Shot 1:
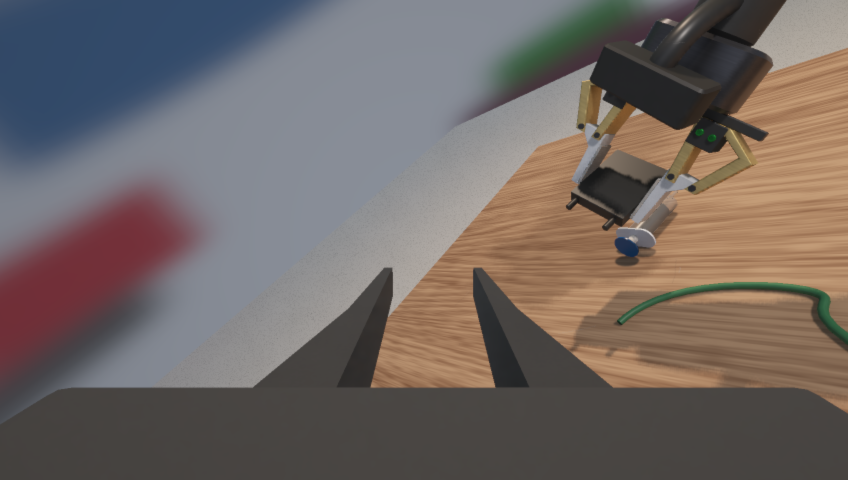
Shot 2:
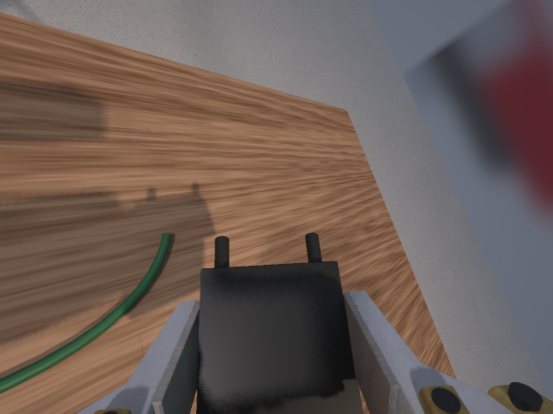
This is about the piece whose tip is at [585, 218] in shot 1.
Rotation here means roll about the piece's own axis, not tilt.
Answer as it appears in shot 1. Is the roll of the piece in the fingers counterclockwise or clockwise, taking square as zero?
Counterclockwise
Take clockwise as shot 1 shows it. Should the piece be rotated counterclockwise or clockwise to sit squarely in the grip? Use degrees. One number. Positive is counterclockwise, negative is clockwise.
-8
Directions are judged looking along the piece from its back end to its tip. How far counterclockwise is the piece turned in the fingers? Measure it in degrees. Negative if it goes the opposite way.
-8
